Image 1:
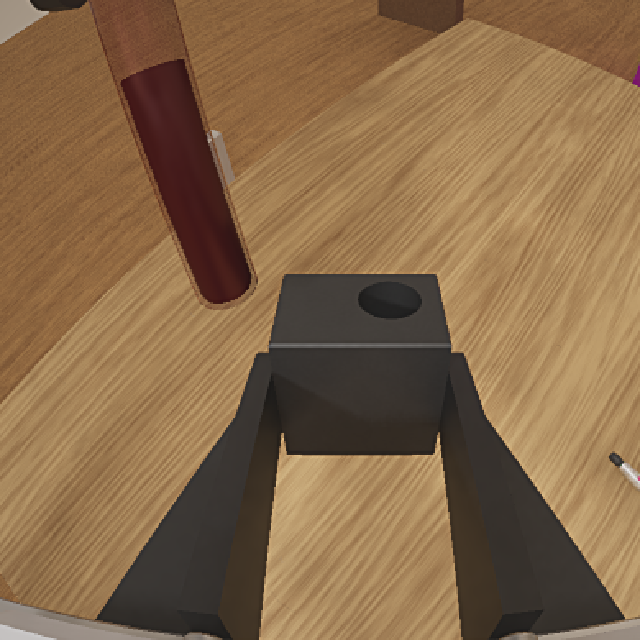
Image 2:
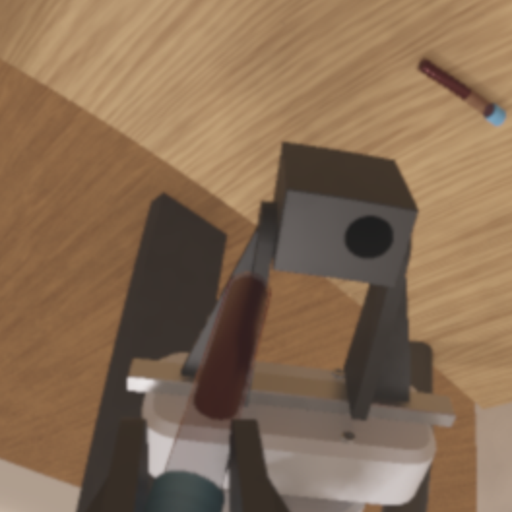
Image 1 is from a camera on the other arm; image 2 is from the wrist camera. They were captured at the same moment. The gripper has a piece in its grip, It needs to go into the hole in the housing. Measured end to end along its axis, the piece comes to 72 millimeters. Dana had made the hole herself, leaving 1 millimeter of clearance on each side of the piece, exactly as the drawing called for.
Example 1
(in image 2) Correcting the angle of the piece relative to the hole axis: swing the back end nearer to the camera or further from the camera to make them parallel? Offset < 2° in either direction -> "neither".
neither

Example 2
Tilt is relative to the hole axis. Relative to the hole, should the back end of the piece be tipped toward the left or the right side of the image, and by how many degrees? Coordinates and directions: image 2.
Toward the right side, 9 degrees

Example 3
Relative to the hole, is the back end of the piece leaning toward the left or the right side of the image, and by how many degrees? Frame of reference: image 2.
Toward the left side, 9 degrees

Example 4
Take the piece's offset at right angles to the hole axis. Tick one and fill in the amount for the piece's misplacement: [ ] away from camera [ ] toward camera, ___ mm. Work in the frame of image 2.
Away from camera, 4 mm

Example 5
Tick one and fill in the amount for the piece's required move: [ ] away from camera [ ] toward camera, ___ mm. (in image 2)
Toward camera, 4 mm

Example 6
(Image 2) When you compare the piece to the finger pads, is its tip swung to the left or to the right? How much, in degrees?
14° right

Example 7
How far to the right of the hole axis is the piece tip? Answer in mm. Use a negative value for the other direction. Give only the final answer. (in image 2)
-31

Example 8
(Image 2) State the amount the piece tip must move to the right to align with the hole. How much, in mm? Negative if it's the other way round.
31
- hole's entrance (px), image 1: [389, 299]
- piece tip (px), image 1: [228, 291]
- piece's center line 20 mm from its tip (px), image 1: [191, 190]
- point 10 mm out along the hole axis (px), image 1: [391, 257]
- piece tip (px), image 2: [250, 288]
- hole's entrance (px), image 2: [369, 237]
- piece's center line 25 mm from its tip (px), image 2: [230, 355]
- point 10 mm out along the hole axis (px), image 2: [375, 258]
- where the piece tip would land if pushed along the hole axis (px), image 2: [250, 264]
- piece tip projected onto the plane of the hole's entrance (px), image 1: [238, 340]
